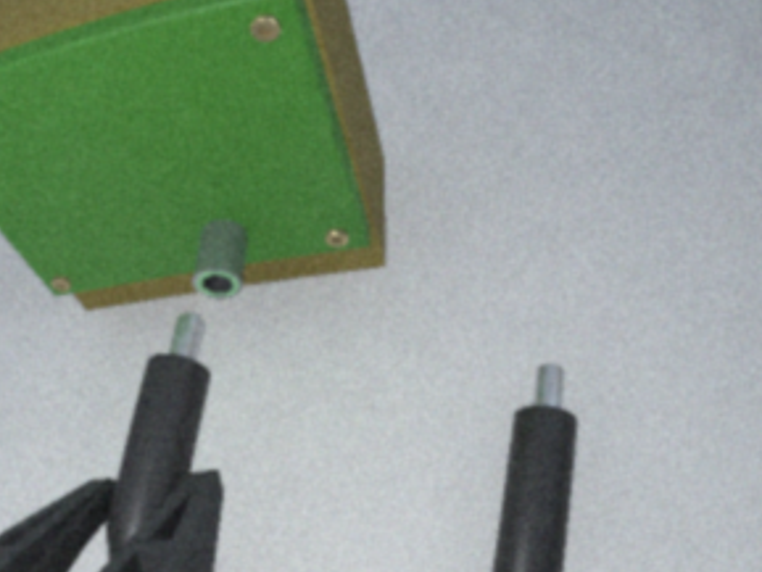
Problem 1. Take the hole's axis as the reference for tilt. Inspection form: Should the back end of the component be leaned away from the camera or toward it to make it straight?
The back end should be leaned 3° toward the camera.
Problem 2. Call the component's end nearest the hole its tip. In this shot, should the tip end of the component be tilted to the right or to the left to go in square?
It should be tilted to the left.
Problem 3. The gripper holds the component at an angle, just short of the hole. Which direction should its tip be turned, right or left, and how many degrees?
Left, 6 degrees
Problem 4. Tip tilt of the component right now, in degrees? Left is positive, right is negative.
-6°
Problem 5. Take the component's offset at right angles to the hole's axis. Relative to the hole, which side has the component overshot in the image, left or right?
Left
